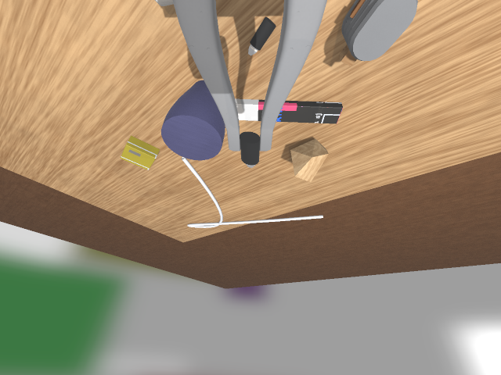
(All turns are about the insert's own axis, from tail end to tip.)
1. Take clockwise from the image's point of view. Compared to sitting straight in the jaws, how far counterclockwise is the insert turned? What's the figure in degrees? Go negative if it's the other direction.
-16.2
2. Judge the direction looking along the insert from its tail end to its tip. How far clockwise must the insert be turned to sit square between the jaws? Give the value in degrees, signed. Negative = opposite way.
-16.2
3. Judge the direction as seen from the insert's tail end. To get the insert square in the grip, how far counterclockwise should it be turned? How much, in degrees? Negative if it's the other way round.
+16.2
